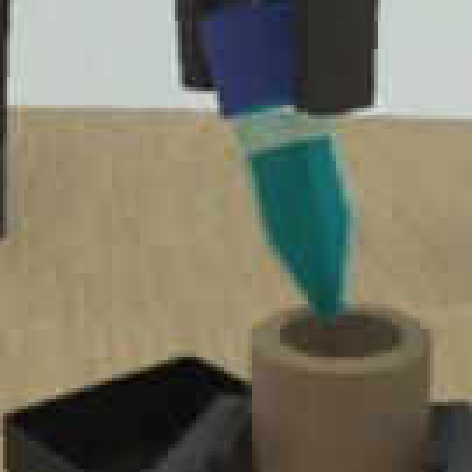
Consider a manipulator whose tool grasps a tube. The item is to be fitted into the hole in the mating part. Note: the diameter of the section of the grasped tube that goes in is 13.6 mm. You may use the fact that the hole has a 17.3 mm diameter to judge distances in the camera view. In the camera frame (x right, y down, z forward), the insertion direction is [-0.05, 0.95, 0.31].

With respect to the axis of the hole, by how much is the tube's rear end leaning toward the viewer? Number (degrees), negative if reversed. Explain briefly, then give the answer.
If it were straight, the tube would be seen about 69° from end-on
It's seen about 84° from end-on
Its rear end leans 84 - 69 = 15° away from the viewer, so its tip points toward the viewer
Answer: -15
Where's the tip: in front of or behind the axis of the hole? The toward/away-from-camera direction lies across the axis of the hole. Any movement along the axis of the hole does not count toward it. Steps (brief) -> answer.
Tip at (331, 318), hole at (341, 333)
Gap along the axis ≈ 0.7 mm
Pushed straight in, it lands at (331, 323)
Its miss has a component of 10.3 px away from the viewer
Scale that way ≈ 2.67 px/mm
Offset = 10.3 / 2.67 = 3.9 mm
Answer: Behind
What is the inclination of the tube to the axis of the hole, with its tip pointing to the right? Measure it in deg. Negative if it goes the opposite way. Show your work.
Tip at (331, 318)
30 mm back along its center line: (279, 109)
If it were straight, that would be at (334, 106)
The difference has a component of 57.0 px to the left
At about 7.35 px/mm, that's 57.0 / 7.35 = 7.8 mm
Its rear end leans asin(7.8 / 30) = 15° that way, so its tip points to the right
Answer: 15
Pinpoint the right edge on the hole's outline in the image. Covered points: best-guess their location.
(404, 334)
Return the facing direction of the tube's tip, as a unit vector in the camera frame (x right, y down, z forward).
[0.23, 0.97, 0.09]
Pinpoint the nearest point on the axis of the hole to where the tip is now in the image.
(341, 328)
